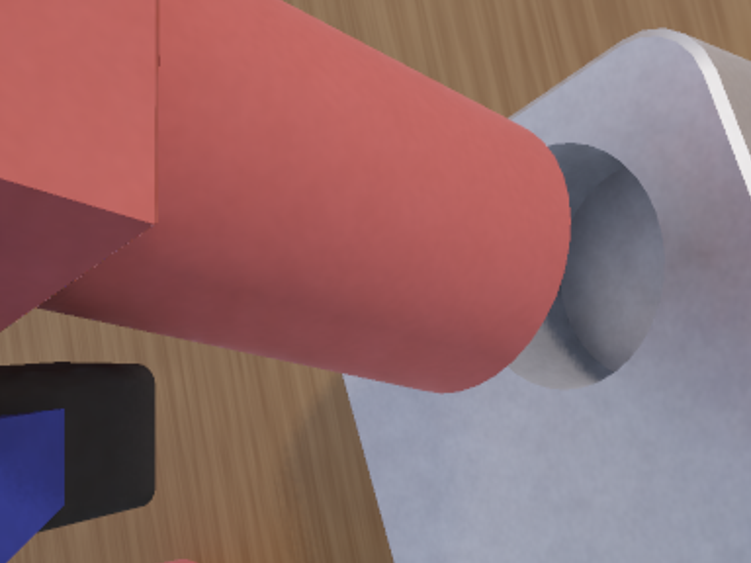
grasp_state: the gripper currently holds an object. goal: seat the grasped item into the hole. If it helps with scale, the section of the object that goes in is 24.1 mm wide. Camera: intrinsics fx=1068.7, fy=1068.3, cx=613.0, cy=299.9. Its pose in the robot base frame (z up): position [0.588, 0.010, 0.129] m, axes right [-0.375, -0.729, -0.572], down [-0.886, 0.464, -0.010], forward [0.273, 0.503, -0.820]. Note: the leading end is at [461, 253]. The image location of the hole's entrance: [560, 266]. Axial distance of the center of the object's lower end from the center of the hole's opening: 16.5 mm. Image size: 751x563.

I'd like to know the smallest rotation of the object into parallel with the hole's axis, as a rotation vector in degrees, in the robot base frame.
[-3, -12, 0]
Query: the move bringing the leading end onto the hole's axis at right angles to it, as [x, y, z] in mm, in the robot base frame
[0.6, 2.0, 0.0]
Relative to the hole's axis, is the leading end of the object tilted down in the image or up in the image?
down
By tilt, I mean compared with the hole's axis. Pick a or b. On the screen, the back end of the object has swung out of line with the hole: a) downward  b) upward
b
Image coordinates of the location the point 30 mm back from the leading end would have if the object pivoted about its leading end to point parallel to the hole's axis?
[129, 232]
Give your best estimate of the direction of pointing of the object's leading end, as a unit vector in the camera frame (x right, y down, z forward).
[0.60, 0.22, 0.77]
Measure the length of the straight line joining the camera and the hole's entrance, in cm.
10.6 cm
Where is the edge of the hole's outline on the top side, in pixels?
[567, 142]
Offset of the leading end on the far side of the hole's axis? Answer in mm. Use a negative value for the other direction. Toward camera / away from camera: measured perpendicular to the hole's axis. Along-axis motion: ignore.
-2.0
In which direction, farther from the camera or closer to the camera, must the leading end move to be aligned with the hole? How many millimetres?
farther, 2.0 mm
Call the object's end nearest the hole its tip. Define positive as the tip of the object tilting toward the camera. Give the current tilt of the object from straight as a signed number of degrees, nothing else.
4
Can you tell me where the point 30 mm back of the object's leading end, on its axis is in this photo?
[128, 133]
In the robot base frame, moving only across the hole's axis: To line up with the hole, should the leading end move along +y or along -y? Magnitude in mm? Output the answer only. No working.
+y, 2.0 mm
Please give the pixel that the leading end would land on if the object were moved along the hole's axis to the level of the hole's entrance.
[576, 261]
